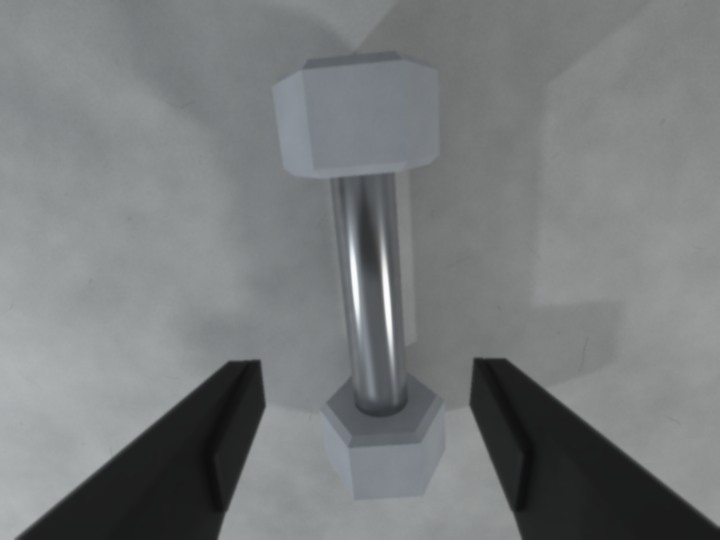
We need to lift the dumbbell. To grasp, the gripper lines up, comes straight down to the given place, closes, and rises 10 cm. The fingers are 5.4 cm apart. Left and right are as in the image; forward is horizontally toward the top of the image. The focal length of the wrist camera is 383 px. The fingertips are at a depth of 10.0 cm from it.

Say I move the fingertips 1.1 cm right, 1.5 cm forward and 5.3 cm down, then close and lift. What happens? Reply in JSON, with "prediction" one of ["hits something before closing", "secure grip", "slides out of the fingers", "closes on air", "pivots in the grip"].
{"prediction": "slides out of the fingers"}

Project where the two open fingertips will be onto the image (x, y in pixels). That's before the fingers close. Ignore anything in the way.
(322, 266) and (465, 264)

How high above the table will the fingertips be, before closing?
3.1 cm

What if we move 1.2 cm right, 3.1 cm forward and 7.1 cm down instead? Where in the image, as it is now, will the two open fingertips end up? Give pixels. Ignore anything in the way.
(328, 214) and (461, 212)

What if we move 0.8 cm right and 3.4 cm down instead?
(311, 323) and (468, 322)

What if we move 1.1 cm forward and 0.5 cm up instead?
(255, 356) and (480, 354)

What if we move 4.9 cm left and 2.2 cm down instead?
(126, 340) and (296, 339)

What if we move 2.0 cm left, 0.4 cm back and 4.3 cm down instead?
(239, 322) and (384, 320)

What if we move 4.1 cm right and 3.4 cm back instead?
(416, 484) and (603, 483)
